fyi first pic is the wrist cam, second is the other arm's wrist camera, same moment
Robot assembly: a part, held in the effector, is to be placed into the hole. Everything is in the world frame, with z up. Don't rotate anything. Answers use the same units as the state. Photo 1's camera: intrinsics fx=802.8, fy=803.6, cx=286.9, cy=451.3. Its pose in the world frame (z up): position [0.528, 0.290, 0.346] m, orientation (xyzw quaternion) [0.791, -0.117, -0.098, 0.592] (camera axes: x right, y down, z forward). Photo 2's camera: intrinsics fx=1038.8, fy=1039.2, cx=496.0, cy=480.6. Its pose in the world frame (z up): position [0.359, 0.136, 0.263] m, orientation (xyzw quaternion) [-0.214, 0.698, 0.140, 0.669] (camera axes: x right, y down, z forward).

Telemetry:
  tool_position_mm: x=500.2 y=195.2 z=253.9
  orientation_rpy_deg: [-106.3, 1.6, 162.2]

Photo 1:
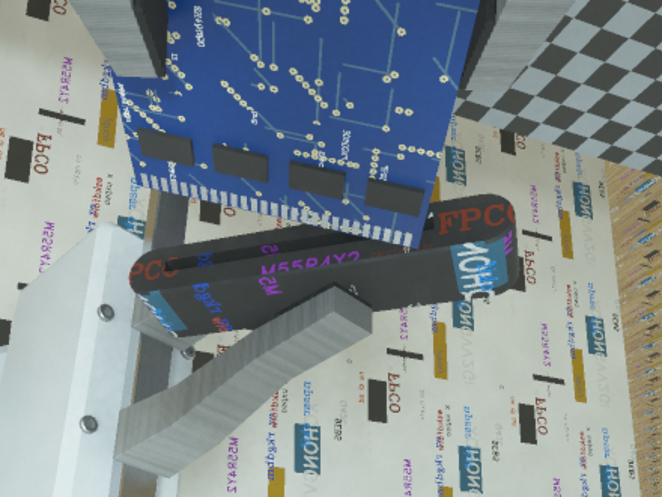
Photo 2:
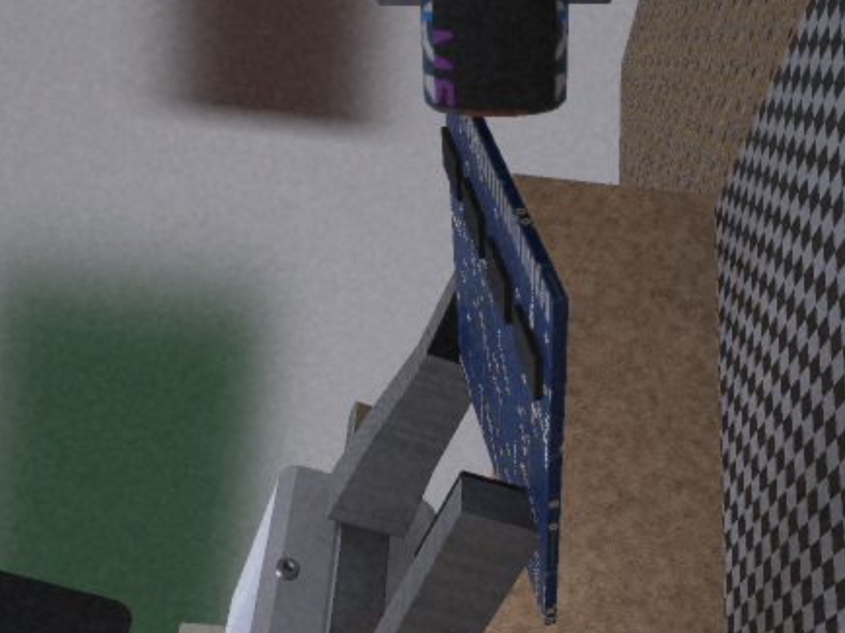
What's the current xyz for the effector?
x=500.2 y=195.2 z=253.9
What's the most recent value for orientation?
[-106.3, 1.6, 162.2]
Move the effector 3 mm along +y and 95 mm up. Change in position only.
x=0.0 y=3.0 z=95.0
